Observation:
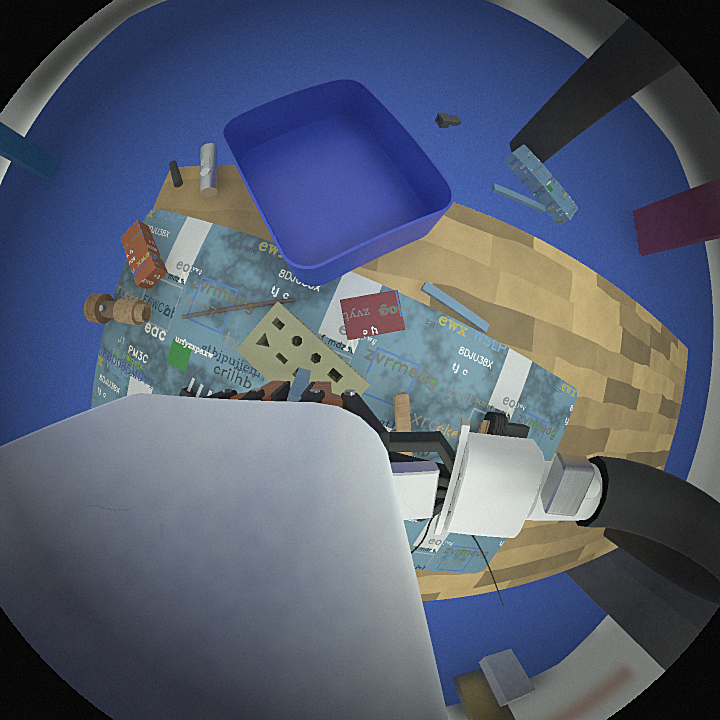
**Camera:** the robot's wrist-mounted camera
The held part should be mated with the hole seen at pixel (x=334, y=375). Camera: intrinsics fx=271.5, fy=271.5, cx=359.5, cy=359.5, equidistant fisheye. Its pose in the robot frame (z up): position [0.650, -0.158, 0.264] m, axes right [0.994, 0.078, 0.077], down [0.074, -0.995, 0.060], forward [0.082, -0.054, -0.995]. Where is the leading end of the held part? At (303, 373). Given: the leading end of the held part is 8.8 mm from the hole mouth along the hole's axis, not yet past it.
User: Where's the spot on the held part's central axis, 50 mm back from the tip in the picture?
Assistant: (300, 387)
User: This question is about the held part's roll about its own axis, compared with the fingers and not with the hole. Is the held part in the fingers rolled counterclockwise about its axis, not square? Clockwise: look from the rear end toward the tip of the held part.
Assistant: No
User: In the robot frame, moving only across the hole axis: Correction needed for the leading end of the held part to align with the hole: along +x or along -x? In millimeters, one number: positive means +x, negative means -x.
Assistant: 25
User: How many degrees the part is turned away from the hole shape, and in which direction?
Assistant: 26° counterclockwise
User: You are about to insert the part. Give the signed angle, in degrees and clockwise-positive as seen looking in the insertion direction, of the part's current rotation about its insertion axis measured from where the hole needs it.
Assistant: -26°
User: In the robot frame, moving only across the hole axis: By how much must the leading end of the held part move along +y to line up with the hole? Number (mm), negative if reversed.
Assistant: -1
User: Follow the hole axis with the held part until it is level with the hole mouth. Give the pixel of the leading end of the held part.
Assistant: (305, 371)
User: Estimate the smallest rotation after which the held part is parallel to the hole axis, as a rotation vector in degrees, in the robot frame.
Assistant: [-4, -5, 0]
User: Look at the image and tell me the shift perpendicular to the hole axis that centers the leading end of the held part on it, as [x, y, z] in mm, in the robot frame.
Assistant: [24.7, -1.2, 0.0]
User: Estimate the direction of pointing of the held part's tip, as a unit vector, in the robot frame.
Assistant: [-0.08, 0.06, -0.99]
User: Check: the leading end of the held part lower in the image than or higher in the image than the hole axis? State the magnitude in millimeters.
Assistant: Higher, 3 mm
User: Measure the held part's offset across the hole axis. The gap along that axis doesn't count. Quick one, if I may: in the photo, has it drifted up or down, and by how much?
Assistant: Up, 3 mm
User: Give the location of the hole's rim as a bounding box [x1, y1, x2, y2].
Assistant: [326, 367, 343, 383]
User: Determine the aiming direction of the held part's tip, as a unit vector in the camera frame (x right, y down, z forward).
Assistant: [-0.16, -0.13, 0.98]
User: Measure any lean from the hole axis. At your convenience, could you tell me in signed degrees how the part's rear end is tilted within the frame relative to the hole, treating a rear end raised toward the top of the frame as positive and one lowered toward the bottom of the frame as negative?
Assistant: -4°
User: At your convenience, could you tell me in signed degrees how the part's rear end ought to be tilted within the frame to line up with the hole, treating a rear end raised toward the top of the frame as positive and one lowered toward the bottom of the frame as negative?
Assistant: +4°
